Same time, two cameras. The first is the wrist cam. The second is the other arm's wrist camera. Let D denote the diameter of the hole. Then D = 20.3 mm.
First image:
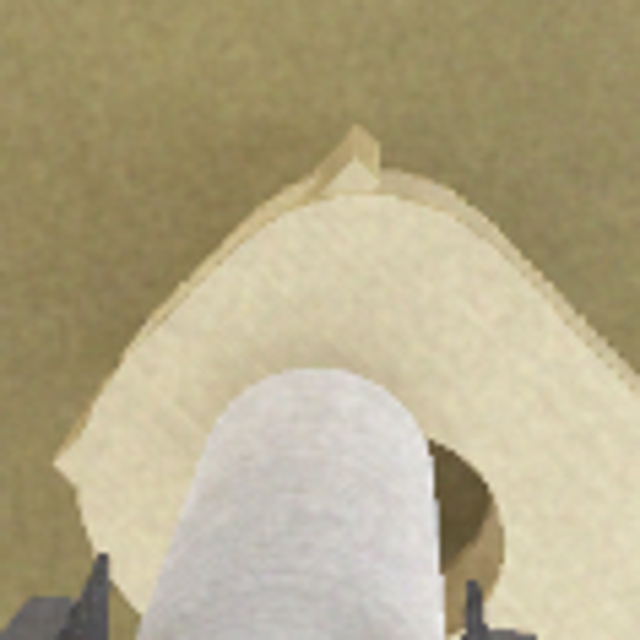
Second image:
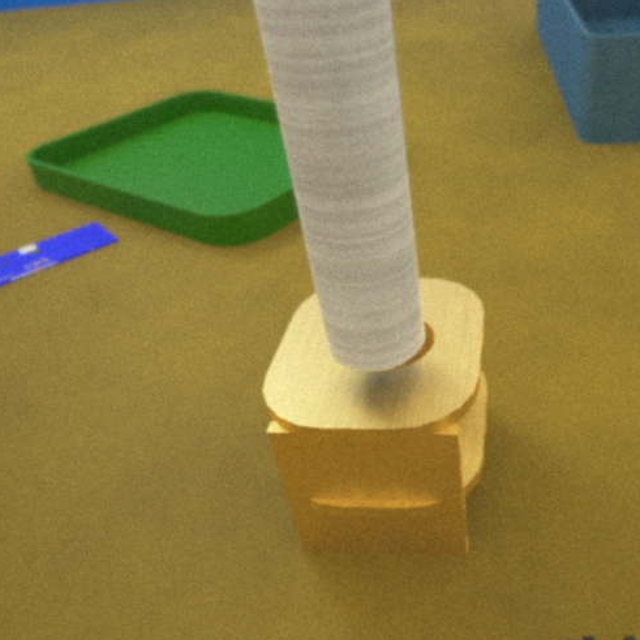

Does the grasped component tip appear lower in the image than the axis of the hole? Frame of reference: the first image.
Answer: no
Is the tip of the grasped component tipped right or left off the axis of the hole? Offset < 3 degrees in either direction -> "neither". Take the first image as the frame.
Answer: neither
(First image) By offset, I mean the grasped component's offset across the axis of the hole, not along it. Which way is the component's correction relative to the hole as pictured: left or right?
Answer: Right
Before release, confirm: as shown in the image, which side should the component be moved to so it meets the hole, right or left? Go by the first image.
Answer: Right
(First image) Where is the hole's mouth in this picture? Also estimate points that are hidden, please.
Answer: [391, 544]
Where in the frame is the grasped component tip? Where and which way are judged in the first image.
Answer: [317, 479]
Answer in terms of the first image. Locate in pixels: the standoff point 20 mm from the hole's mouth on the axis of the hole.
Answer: [392, 603]
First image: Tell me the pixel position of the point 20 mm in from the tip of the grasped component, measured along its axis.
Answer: [309, 533]
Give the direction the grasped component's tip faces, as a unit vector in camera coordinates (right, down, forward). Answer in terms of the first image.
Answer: [0.00, -0.30, 0.95]
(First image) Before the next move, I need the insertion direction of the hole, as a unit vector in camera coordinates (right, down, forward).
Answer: [-0.01, -0.30, 0.95]
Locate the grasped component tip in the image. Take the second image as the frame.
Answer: [377, 346]
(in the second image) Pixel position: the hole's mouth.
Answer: [389, 340]
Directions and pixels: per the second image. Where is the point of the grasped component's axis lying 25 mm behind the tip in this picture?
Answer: [360, 241]
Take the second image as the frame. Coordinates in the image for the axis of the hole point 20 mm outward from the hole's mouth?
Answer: [378, 263]
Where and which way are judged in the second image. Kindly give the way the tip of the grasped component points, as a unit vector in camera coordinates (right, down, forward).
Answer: [0.05, 0.80, 0.60]
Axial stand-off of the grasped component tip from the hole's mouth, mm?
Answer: 6 mm
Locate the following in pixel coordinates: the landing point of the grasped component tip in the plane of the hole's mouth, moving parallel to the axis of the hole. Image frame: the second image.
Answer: [380, 367]
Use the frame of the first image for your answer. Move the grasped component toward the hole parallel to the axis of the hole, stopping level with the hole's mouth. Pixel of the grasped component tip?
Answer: [318, 465]
